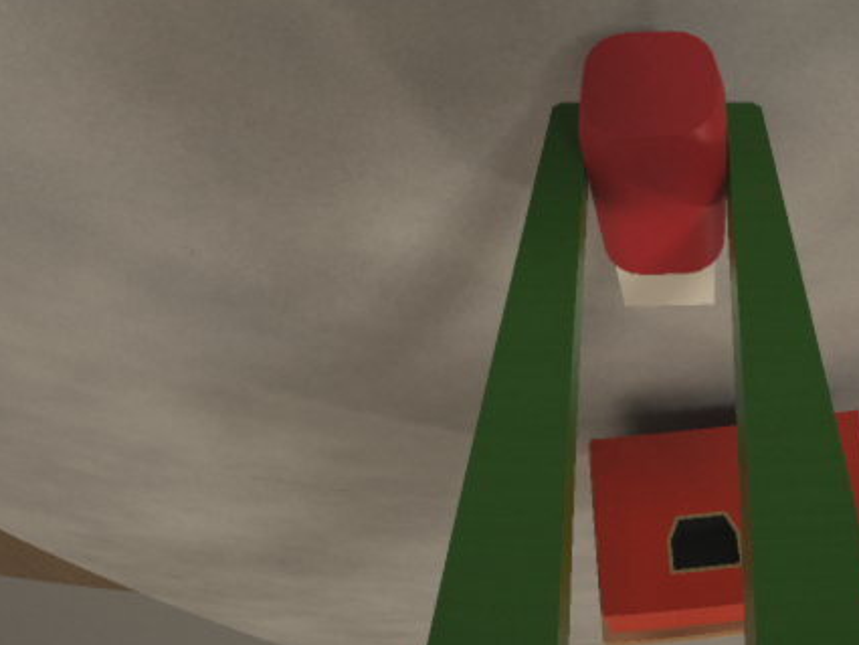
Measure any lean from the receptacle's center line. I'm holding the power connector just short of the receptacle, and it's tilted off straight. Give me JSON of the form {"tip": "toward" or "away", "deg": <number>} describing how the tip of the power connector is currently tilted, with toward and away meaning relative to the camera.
{"tip": "away", "deg": 5}

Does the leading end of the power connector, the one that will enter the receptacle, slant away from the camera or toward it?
away

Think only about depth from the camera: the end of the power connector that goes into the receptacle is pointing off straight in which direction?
Away from the camera

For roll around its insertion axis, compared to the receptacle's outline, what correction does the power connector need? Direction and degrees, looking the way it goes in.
Counterclockwise 5°

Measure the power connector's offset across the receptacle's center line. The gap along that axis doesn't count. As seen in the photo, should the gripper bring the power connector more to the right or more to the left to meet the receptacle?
It should bring it more to the right.

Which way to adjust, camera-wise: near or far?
Near.

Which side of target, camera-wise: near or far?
Far.

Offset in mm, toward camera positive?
-24.9 mm
